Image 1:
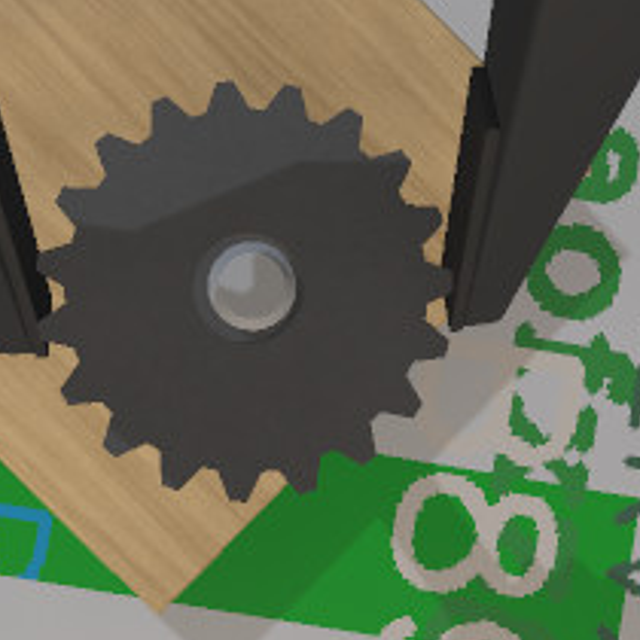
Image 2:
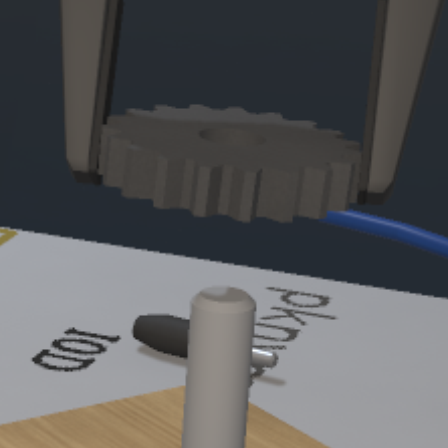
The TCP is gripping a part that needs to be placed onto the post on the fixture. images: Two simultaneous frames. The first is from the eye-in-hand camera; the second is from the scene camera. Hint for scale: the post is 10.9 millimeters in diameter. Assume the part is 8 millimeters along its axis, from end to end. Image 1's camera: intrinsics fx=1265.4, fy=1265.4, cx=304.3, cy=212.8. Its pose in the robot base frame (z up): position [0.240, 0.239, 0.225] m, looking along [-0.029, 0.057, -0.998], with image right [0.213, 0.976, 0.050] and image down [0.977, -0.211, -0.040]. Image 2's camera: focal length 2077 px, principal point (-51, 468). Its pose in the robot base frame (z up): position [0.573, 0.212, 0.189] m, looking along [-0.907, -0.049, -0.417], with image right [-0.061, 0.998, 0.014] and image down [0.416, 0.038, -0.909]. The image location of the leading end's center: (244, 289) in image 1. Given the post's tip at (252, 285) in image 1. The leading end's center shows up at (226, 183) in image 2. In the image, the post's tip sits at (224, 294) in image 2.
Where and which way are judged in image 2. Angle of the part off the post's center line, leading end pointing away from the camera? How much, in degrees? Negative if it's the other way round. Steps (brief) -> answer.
If it were straight, the part would be seen about 73° from end-on
It's seen about 75° from end-on
Its rear end leans 75 - 73 = 2° further from the camera, so its leading end points nearer to the camera
=> -2
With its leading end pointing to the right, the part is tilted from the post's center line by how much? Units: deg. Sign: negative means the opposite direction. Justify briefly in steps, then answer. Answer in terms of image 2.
Leading end at (226, 183)
10 mm back along its center line: (234, 124)
If it were straight, that would be at (230, 124)
The difference has a component of 3.3 px to the right
At about 6.25 px/mm, that's 3.3 / 6.25 = 0.5 mm
Its rear end leans asin(0.5 / 10) = 3° that way, so its leading end points to the left
=> -3
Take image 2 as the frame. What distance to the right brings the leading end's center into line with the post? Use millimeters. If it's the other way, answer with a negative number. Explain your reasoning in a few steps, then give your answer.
Leading end at (226, 183), post at (224, 294)
Gap along the axis ≈ 19.1 mm
Pushed straight on, it lands at (218, 293)
Its miss has a component of 5.9 px to the left
Scale that way ≈ 6.03 px/mm
Offset = 5.9 / 6.03 = 1.0 mm
=> 1.0
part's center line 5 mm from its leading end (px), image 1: (247, 289)
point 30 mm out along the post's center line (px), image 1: (255, 291)
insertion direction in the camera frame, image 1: [-0.05, 0.04, 1.00]
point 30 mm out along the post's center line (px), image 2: (237, 119)
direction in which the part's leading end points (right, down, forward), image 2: [-0.07, 0.91, 0.40]
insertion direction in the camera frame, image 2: [-0.01, 0.91, 0.42]
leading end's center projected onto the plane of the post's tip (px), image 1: (244, 286)
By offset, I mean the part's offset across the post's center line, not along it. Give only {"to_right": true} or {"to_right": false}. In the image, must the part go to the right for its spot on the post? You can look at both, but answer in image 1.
{"to_right": true}
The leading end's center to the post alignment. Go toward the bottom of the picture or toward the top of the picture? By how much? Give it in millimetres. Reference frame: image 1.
up, 0.1 mm
